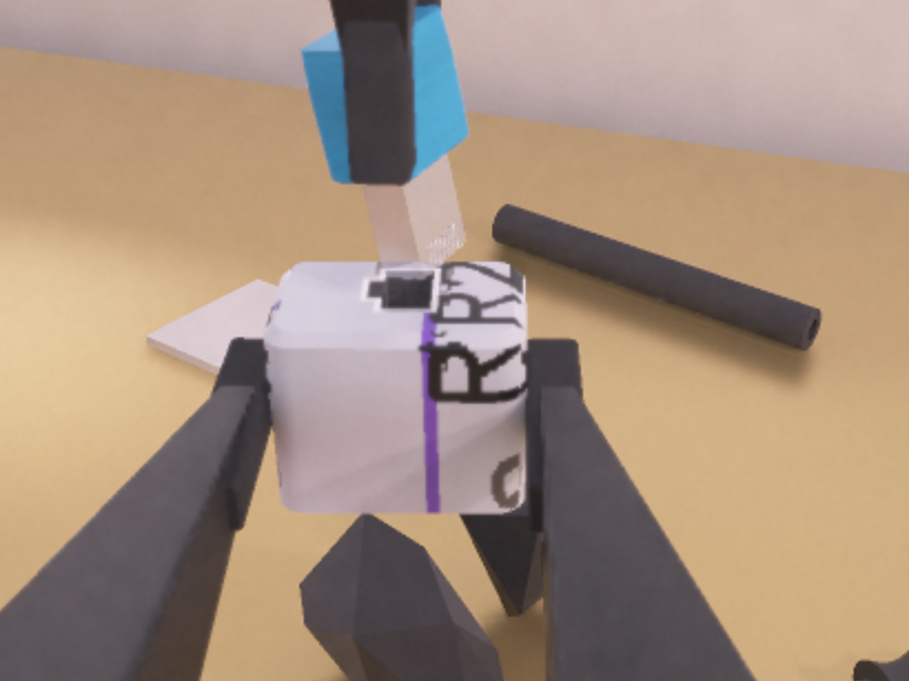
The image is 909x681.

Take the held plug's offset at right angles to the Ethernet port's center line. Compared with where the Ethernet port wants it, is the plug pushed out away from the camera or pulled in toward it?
Pulled in

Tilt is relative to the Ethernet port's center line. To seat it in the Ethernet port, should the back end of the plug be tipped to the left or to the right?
right

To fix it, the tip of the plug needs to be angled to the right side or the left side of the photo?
It needs to be angled to the left side.

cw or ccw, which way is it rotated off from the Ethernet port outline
cw

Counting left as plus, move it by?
3 mm

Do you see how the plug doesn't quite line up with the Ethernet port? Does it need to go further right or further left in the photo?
It needs to go further left.

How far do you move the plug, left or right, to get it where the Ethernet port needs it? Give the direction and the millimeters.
3 mm left
